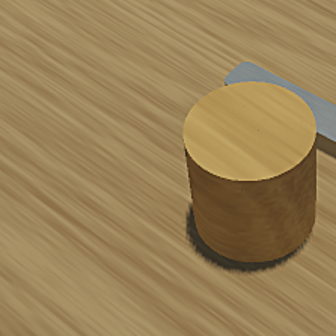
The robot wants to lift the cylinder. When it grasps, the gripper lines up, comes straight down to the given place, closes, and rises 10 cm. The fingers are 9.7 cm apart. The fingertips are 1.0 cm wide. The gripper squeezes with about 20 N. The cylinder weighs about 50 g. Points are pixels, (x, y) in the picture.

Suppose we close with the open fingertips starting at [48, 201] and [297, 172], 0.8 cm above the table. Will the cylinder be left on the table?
Yes.
